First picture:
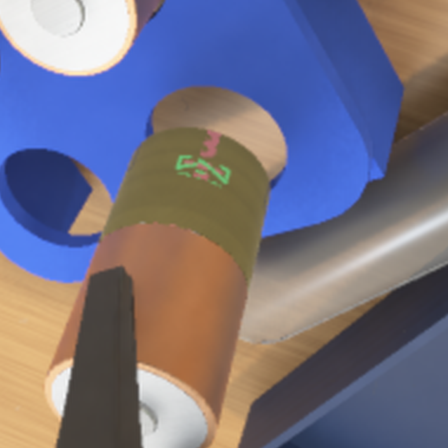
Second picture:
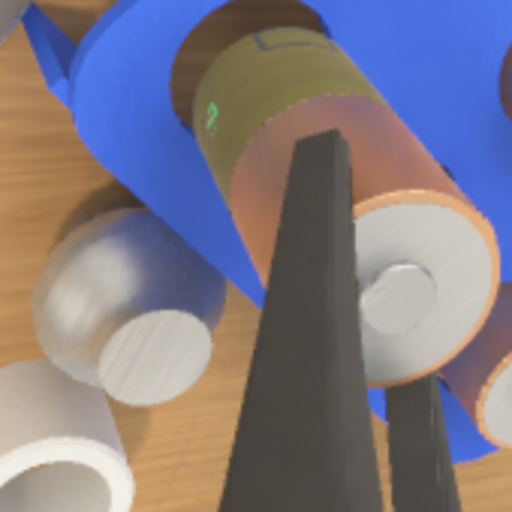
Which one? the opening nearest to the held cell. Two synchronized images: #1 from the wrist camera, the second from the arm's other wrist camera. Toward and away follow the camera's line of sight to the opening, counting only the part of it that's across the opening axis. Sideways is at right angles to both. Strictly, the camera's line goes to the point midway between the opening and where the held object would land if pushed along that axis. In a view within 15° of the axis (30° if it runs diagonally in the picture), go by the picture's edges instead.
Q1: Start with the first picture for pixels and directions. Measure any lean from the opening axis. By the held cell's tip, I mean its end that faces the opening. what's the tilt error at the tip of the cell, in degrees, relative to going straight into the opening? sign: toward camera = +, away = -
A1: +2°

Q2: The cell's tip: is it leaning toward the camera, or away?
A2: toward

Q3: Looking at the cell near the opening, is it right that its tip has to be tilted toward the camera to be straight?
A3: No

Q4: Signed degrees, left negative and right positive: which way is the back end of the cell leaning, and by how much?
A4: +5°

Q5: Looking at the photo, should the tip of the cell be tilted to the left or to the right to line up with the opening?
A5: To the right.

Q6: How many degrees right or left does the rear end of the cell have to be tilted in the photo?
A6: 5° left.
